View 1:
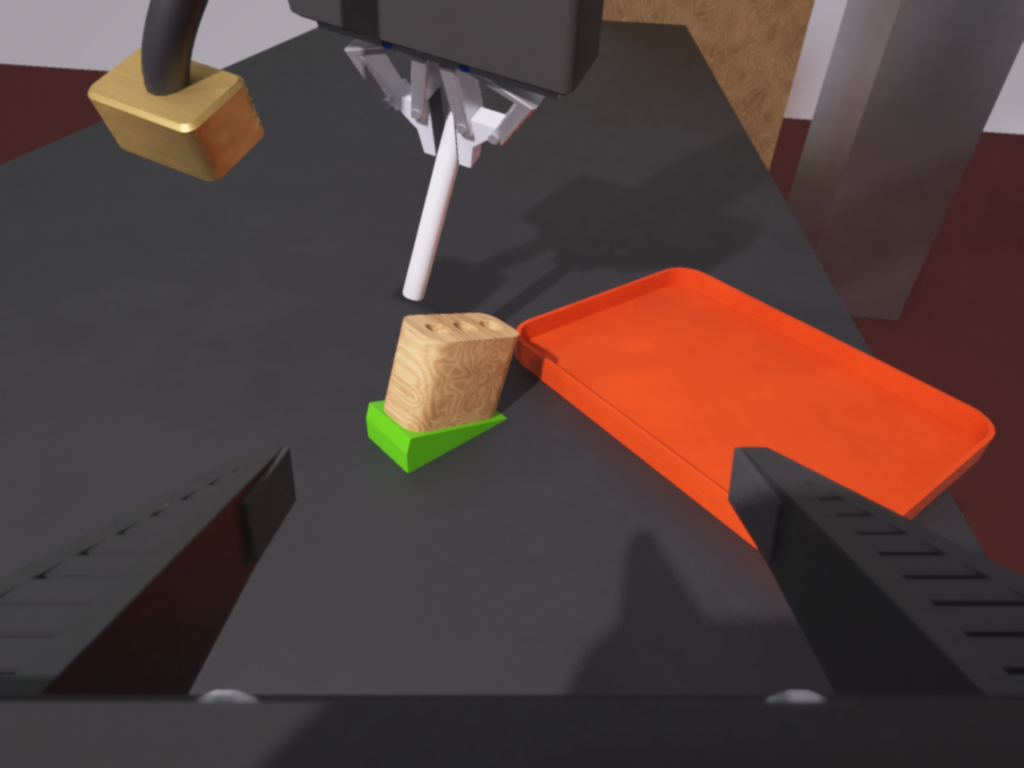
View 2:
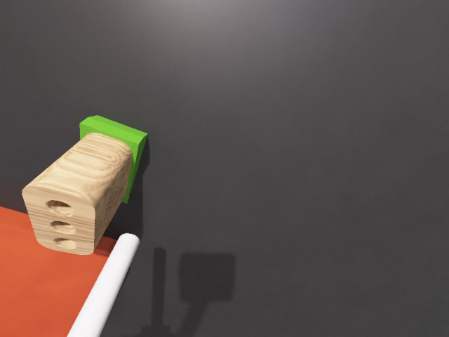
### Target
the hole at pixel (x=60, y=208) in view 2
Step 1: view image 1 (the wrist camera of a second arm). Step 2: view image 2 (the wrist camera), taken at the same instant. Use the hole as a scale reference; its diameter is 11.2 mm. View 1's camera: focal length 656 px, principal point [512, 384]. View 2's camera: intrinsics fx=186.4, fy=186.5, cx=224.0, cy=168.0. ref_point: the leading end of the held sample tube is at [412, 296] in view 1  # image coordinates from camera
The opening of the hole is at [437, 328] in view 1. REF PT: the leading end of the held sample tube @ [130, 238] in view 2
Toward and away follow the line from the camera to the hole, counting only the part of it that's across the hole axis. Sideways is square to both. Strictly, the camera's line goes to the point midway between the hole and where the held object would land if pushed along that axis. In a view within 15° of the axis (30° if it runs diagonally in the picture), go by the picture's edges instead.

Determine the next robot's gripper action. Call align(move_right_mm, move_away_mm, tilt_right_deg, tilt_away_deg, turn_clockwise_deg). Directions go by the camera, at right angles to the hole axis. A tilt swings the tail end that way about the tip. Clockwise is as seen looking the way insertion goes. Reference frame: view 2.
align(-35.2, -1.5, 2, -1, 0)
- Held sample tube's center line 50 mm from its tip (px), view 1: [437, 199]
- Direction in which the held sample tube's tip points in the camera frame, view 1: [-0.30, 0.86, 0.41]
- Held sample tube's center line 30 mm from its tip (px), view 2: [99, 303]
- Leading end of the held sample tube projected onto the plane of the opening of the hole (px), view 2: [131, 235]
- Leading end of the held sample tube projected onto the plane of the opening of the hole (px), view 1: [412, 299]

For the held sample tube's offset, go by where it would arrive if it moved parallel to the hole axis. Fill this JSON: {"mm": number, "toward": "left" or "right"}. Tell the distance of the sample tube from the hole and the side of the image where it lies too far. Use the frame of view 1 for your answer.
{"mm": 15, "toward": "left"}

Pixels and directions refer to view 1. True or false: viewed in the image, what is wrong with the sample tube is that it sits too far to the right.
False

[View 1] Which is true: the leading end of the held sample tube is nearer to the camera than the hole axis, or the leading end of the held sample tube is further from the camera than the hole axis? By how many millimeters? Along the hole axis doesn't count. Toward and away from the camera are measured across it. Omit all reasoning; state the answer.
Further, 32 mm
